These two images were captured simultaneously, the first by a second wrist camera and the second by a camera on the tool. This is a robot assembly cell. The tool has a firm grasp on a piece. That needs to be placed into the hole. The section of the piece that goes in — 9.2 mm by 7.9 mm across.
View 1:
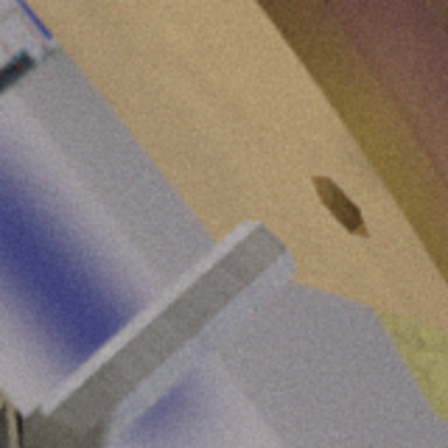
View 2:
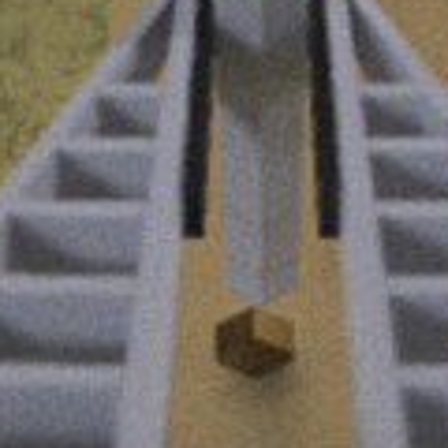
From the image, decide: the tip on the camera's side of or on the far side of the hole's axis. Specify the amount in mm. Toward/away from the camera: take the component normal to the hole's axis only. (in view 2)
2.7 mm to the far side
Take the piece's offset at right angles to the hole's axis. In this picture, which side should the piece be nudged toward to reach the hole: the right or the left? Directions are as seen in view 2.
It should be nudged toward the left.
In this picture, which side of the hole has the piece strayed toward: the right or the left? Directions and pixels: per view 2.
It has strayed toward the right.
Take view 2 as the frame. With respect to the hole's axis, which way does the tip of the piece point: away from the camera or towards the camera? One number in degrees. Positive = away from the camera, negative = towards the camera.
7
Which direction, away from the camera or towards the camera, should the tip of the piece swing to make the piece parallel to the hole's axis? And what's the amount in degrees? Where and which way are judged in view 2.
7° towards
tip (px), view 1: (270, 246)
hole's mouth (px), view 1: (340, 206)
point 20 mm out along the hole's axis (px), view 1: (218, 308)
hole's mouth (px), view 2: (254, 342)
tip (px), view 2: (261, 270)
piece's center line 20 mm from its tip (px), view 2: (261, 162)
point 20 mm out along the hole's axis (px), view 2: (252, 228)
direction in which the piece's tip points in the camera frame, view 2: [0.00, 0.67, 0.74]
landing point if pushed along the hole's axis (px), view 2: (261, 323)
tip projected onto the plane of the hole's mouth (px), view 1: (326, 199)
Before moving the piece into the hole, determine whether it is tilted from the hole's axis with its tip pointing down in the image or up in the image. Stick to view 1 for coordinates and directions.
up
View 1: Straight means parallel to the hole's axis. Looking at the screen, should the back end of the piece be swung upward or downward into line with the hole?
upward
